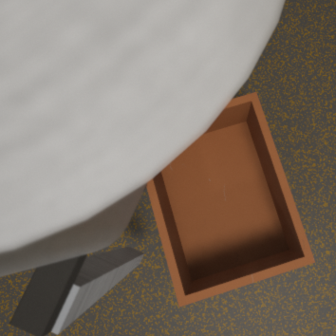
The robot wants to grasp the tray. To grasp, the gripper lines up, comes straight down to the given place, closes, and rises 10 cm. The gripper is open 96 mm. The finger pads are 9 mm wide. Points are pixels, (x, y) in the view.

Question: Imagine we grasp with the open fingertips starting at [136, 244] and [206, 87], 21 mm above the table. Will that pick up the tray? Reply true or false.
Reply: false
